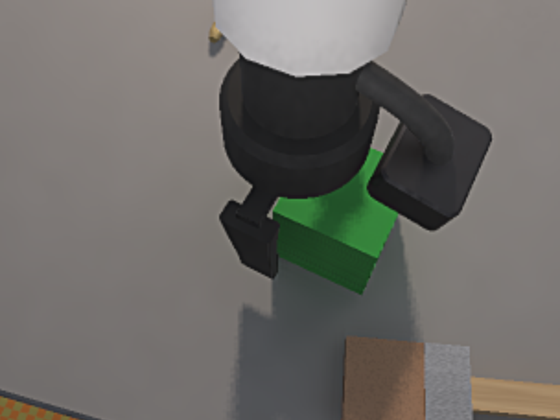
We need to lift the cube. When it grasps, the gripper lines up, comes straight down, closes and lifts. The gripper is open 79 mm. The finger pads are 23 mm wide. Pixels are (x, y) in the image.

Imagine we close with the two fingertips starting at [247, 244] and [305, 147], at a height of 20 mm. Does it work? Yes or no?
No
